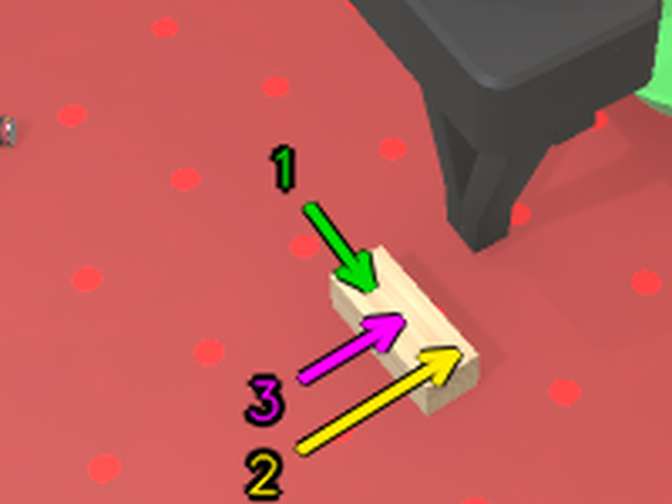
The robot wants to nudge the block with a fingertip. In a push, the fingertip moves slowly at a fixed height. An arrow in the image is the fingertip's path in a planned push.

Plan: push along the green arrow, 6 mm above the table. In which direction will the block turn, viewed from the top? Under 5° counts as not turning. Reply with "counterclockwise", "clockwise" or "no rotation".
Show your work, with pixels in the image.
The push goes from (310, 208) to (368, 285).
In the image, it goes mostly down.
The center of mass is at (403, 329).
The push's line passes through the center of mass.
Pushing down, through the center of mass, slides it with almost no turn.
Answer: no rotation
